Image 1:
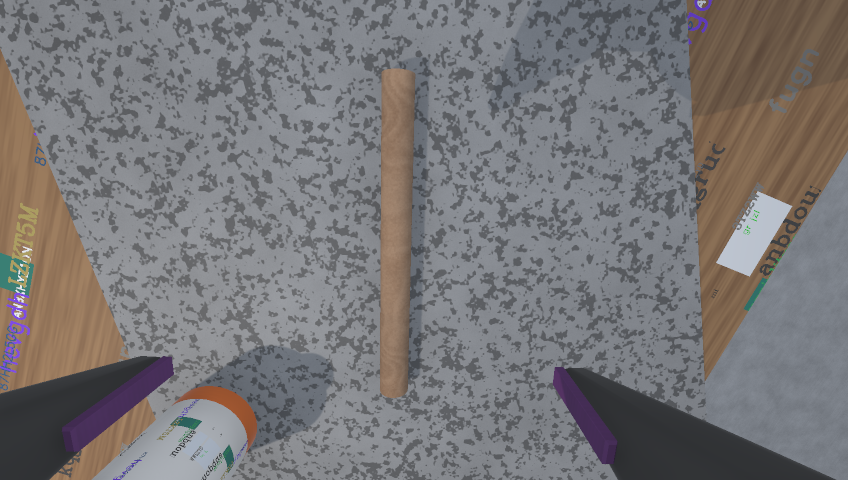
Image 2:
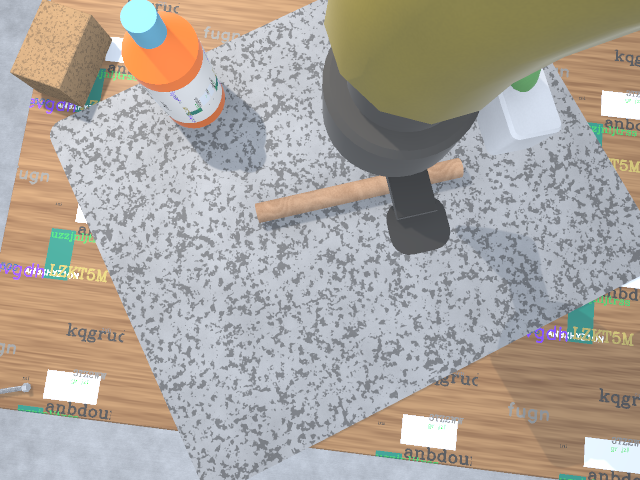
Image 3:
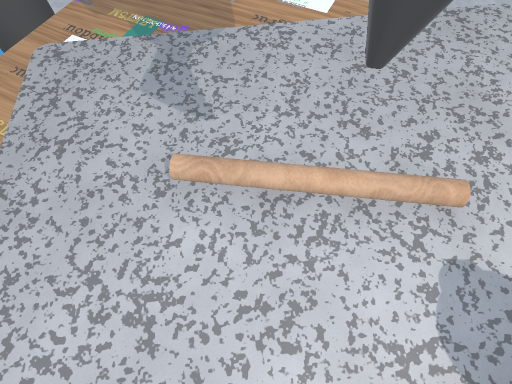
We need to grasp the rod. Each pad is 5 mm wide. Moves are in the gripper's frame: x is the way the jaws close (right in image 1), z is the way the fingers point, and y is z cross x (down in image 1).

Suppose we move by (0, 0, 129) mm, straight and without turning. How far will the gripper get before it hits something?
All the way

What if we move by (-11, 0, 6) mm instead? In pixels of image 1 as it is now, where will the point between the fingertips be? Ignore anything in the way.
(325, 355)

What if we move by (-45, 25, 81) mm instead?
(301, 319)

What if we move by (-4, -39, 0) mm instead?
(346, 217)

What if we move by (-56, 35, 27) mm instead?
(219, 410)

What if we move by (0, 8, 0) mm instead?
(364, 398)

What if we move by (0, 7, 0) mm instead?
(364, 393)

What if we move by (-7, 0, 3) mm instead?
(340, 361)

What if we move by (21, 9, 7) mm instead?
(445, 384)
